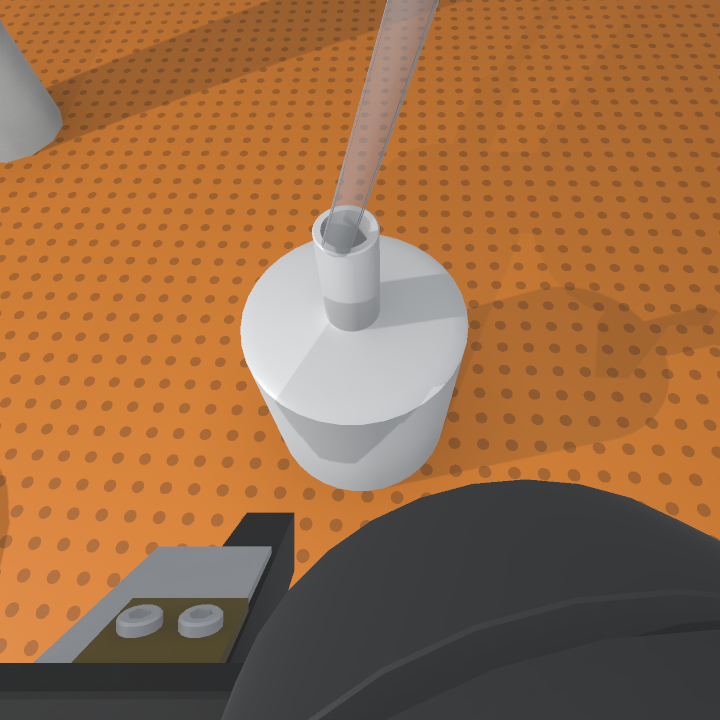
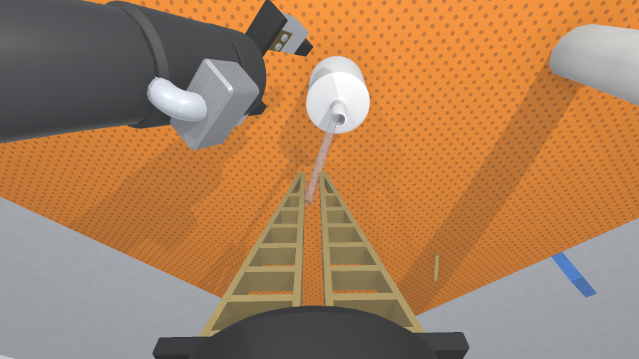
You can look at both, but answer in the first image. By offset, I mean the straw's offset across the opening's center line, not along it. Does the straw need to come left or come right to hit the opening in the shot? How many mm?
Right, 2 mm
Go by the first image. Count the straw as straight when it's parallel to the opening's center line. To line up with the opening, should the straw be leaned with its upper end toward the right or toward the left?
Its upper end should be leaned toward the left.
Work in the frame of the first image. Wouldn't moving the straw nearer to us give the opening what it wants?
No
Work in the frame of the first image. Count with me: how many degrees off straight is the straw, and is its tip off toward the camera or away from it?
4 degrees, away from the camera.
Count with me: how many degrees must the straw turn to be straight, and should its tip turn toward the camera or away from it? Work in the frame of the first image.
4 degrees, toward the camera.
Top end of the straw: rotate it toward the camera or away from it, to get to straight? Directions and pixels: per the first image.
Away
